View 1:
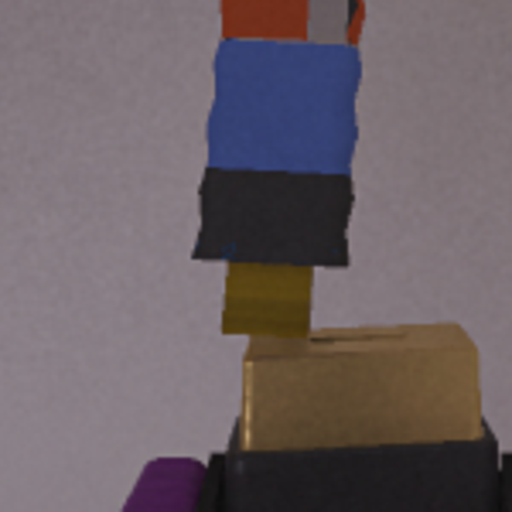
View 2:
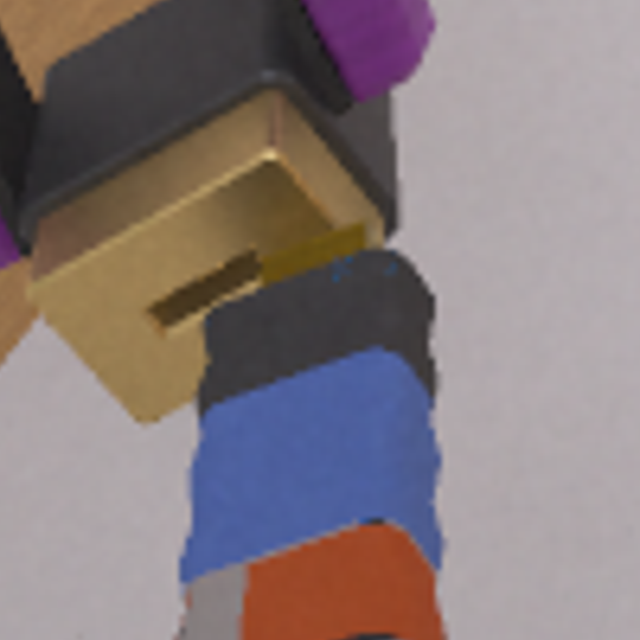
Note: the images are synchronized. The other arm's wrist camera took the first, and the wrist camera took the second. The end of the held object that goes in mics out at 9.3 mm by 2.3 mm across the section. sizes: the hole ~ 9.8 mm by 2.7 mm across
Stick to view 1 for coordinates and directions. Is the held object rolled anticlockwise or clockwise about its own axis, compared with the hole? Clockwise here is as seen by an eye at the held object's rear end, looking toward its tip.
clockwise
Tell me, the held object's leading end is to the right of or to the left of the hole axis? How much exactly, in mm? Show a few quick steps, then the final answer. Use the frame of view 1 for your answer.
Tip at (265, 335), hole at (358, 338)
Gap along the axis ≈ 0.5 mm
Pushed straight in, it lands at (265, 341)
Its miss has a component of 94.0 px to the left
Scale that way ≈ 9.34 px/mm
Offset = 94.0 / 9.34 = 10.1 mm
=> 10.1 mm left
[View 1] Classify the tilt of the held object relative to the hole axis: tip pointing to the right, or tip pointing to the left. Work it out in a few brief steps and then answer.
Tip at (265, 335)
30 mm back along its center line: (290, 46)
If it were straight, that would be at (269, 45)
The difference has a component of 20.8 px to the right
At about 8.53 px/mm, that's 20.8 / 8.53 = 2.4 mm
Its rear end leans asin(2.4 / 30) = 5° that way, so its tip points to the left
=> left
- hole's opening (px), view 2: (207, 294)
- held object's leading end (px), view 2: (321, 246)
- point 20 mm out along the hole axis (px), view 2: (198, 494)
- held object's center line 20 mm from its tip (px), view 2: (314, 462)
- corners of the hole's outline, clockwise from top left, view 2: (146, 312), (250, 254), (269, 276), (165, 334)
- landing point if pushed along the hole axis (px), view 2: (321, 242)
